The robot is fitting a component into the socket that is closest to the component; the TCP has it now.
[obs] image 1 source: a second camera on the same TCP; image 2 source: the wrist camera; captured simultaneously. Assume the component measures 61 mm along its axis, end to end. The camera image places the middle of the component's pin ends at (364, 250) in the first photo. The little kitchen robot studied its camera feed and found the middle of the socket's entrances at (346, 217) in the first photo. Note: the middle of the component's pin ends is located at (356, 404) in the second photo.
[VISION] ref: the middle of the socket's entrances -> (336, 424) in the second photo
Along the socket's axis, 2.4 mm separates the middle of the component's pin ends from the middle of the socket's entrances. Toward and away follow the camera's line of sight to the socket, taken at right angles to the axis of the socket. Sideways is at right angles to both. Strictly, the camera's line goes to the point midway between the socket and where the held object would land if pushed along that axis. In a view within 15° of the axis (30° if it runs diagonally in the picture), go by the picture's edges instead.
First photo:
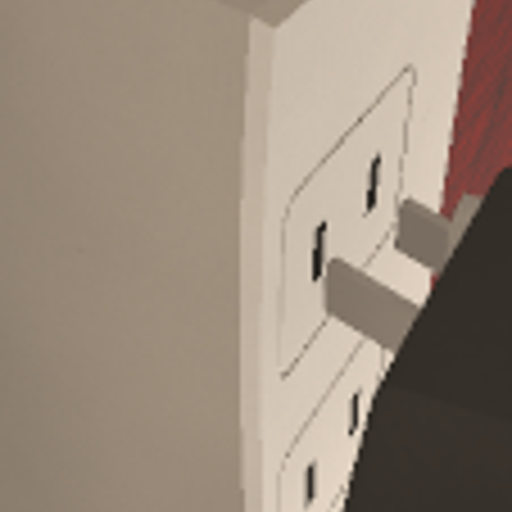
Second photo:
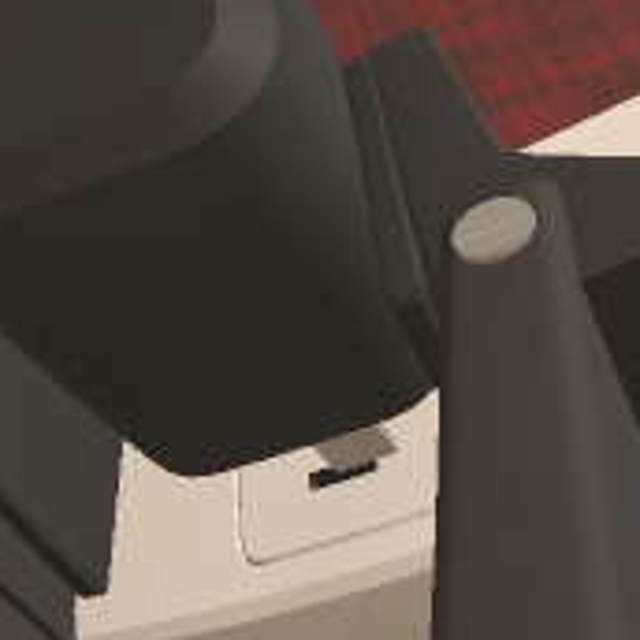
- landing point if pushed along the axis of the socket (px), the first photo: (343, 242)
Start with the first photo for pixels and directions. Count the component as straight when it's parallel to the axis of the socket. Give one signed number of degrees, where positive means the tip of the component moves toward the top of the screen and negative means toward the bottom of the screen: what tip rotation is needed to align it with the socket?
-8
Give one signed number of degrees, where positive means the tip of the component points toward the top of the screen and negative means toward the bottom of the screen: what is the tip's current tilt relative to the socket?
8
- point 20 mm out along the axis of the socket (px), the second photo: (253, 309)
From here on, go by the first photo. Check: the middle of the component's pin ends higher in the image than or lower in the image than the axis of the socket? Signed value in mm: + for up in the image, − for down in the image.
-3
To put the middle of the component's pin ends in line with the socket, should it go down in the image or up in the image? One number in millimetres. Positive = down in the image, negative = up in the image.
-3
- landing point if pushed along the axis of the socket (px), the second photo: (364, 416)
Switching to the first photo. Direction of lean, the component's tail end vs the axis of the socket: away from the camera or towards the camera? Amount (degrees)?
towards, 8°
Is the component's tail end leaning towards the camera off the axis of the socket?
yes
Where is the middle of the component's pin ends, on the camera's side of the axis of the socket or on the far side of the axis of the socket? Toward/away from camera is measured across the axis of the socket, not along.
far side
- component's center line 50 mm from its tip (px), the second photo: (121, 108)
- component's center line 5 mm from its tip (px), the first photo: (402, 273)
